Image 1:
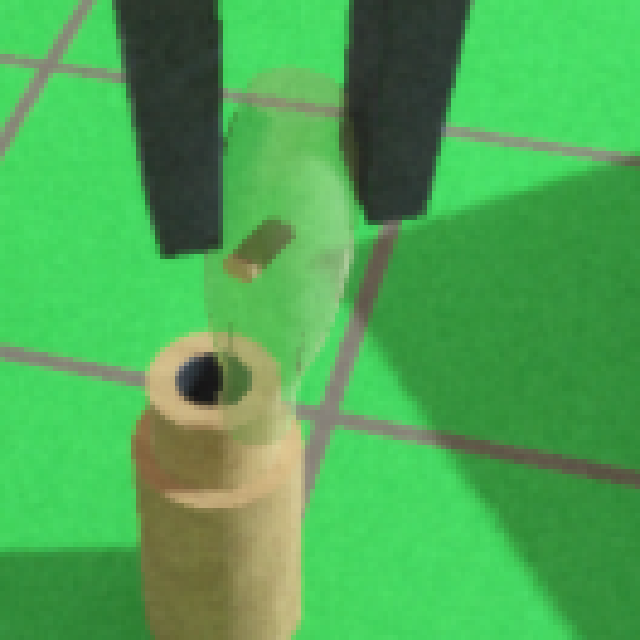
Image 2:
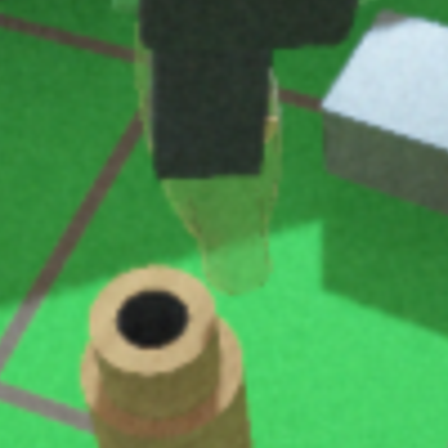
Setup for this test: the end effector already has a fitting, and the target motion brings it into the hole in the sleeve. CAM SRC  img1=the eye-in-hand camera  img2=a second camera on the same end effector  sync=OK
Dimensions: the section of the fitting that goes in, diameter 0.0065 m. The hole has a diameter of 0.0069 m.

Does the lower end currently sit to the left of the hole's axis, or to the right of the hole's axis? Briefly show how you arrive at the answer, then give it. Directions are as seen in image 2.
Lower end at (238, 271), hole at (152, 318)
Gap along the axis ≈ 3.5 mm
Pushed straight in, it lands at (240, 291)
Its miss has a component of 91.4 px to the right
Scale that way ≈ 10.16 px/mm
Offset = 91.4 / 10.16 = 9.0 mm
Answer: Right
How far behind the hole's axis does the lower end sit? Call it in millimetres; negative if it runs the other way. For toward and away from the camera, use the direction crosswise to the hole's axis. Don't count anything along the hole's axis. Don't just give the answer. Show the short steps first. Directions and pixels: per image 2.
Image 2: lower end at (238, 271), hole at (152, 318)
Image 1: lower end at (255, 420), hole at (213, 379)
Let g be the gap along the axis, d the offset away from image 2's camera, and s the offset to the right in image 2
s ≈ 9.0 mm
In image 2 it looks 3.0 mm out along the axis: 0.58 g + 0.82 d - 0.04 s = 3.0
In image 1 it looks 3.5 mm across the axis (right is positive): 0.98 d + 0.22 s = 3.5
Solving: g = 3.6 mm, d = 1.6 mm
Answer: 1.6
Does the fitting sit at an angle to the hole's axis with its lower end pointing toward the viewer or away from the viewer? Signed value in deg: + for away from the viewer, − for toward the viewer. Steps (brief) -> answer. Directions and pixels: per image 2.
Lower end at (238, 271)
10 mm back along its center line: (225, 198)
If it were straight, that would be at (230, 207)
The difference has a component of 10.1 px away from the viewer
At about 8.41 px/mm, that's 10.1 / 8.41 = 1.2 mm
Its top leans asin(1.2 / 10) = 7° that way, so its lower end points toward the viewer
Answer: -7
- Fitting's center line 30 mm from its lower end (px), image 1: (290, 146)
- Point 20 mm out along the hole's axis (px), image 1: (206, 219)
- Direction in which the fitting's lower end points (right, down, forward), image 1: [-0.08, 0.79, 0.61]
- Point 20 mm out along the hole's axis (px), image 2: (128, 190)
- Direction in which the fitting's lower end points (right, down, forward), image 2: [0.15, 0.75, 0.65]
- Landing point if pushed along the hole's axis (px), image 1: (255, 446)
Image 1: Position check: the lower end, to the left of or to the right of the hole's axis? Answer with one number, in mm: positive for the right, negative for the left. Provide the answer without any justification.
3.7
